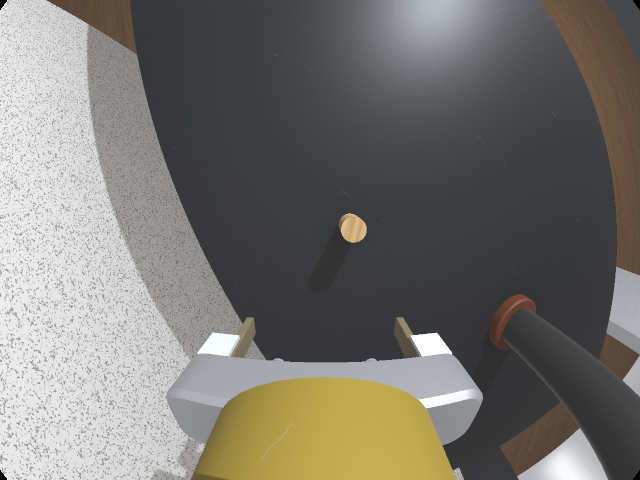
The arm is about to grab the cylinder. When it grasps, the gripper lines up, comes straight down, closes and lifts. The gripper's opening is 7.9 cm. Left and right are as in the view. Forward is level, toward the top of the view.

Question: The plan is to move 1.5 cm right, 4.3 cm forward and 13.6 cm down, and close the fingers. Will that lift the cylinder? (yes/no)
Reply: yes

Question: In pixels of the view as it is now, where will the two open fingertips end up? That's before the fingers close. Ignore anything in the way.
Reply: (301, 222) and (376, 222)

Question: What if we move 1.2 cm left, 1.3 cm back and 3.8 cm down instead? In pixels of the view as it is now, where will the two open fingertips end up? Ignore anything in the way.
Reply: (255, 314) and (363, 315)

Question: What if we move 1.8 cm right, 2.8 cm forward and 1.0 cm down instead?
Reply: (286, 274) and (423, 272)
